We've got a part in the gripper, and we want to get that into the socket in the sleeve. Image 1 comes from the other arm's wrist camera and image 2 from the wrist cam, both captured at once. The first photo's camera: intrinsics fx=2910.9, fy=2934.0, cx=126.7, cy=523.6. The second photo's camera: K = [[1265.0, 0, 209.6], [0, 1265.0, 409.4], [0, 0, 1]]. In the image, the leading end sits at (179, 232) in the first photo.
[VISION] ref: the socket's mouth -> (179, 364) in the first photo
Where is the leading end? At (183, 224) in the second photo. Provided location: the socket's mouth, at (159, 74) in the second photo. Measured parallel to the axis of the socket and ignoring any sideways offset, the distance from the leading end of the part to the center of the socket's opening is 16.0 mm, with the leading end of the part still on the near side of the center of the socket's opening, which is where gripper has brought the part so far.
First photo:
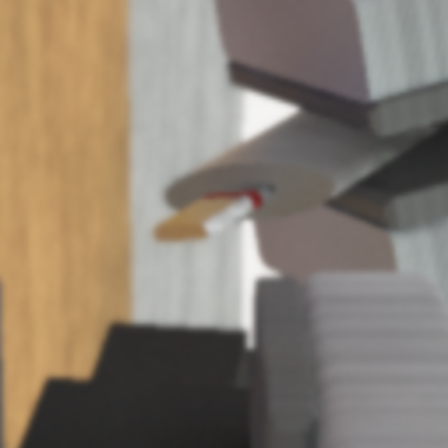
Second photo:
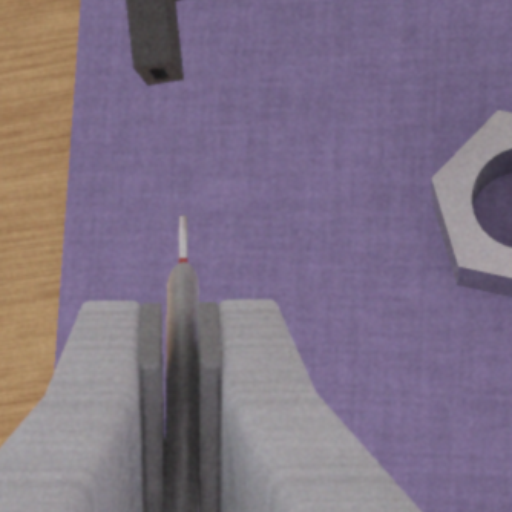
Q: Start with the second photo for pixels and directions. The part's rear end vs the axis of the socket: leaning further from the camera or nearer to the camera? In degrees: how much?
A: 21 deg nearer
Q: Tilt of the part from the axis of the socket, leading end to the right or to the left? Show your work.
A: Leading end at (183, 224)
30 mm back along its center line: (181, 486)
If it were straight, that would be at (213, 502)
The difference has a component of 29.6 px to the left
At about 9.77 px/mm, that's 29.6 / 9.77 = 3.0 mm
Its rear end leans asin(3.0 / 30) = 6° that way, so its leading end points to the right
Answer: Right
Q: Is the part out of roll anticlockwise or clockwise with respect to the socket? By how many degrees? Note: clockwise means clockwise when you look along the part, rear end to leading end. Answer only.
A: 14 deg clockwise
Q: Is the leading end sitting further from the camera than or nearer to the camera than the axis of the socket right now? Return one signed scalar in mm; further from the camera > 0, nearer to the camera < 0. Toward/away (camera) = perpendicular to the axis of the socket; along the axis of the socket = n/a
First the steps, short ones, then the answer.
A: The second photo: leading end at (183, 224), socket at (159, 74)
The first photo: leading end at (179, 232), socket at (179, 364)
Let g be the gap along the axis, d the offset away from the second photo's camera, and s the offset to the right in the second photo
s ≈ 0.9 mm
In the second photo it looks 15.8 mm out along the axis: 0.95 g + 0.3 d = 15.8
In the first photo it looks -2.0 mm across the axis (right is positive): -0.9 d - 0.43 s = -2.0
Solving: g = 16.1 mm, d = 1.8 mm
Answer: 1.8
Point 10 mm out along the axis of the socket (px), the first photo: (202, 286)
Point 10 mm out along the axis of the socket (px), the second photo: (169, 166)
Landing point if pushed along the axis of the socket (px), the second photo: (167, 78)
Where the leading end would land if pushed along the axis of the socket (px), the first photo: (139, 352)
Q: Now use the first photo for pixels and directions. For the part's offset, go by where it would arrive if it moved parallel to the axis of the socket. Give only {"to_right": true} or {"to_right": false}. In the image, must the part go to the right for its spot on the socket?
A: {"to_right": true}
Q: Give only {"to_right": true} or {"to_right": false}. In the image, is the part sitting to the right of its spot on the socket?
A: {"to_right": false}
